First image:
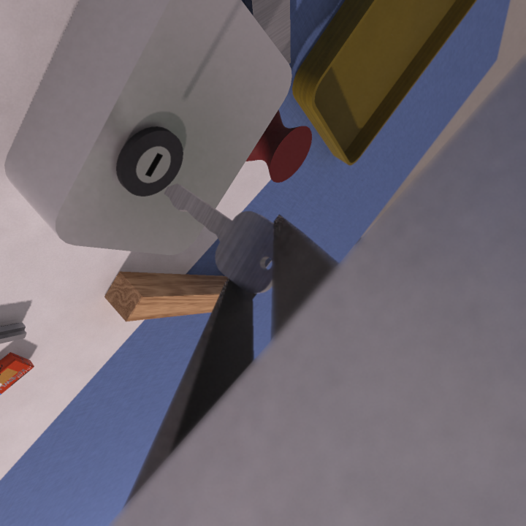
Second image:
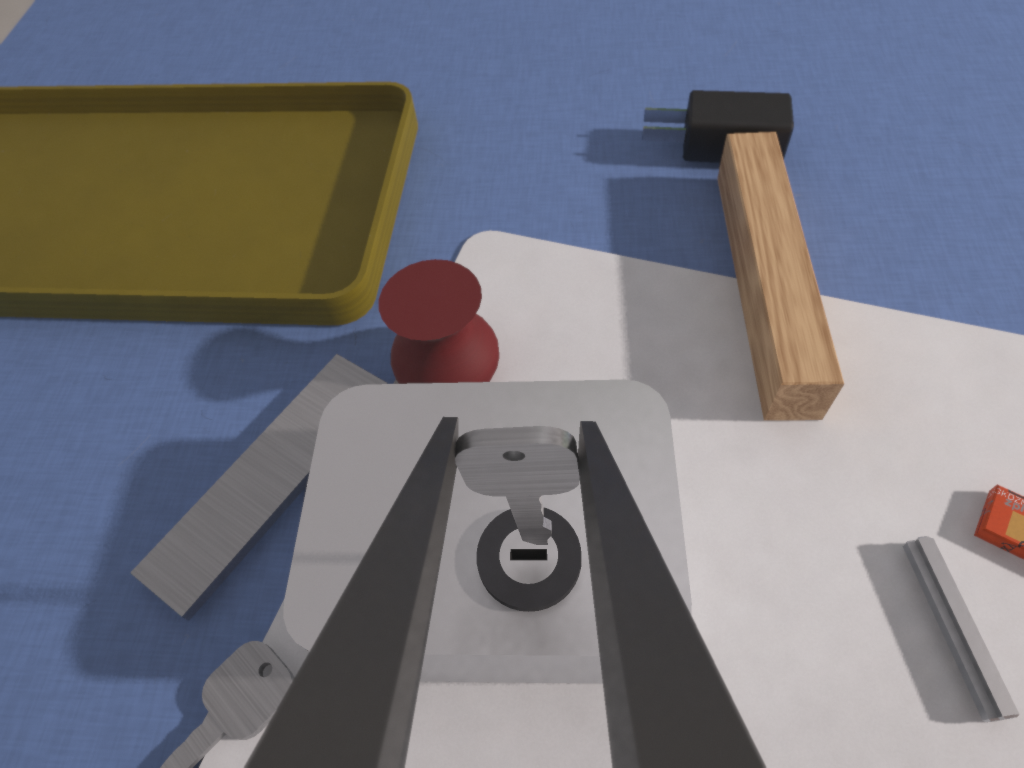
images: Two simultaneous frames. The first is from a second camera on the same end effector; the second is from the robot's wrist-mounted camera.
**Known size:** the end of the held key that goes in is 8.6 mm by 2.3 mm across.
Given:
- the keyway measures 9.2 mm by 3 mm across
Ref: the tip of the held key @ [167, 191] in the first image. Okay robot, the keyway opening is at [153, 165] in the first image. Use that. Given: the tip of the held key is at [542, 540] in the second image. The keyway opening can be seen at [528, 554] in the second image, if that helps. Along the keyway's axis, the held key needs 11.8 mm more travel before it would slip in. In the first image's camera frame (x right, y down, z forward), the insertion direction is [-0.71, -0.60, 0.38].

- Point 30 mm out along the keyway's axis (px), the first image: [208, 210]
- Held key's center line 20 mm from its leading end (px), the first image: [207, 219]
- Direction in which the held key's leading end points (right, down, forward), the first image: [-0.74, -0.54, 0.39]
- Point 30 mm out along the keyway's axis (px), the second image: [521, 507]
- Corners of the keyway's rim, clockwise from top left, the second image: [510, 548], [547, 548], [547, 560], [510, 560]
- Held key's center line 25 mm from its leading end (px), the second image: [529, 497]
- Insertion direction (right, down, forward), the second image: [0.07, 0.54, 0.84]
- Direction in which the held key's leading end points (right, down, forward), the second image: [0.14, 0.54, 0.83]
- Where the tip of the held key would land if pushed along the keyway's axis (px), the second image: [544, 556]
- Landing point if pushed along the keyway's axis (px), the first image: [147, 173]
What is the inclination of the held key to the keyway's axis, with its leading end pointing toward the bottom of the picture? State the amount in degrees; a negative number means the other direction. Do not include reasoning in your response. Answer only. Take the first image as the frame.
4
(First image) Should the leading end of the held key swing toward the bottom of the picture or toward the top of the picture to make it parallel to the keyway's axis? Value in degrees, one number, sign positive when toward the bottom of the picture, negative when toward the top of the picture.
-4
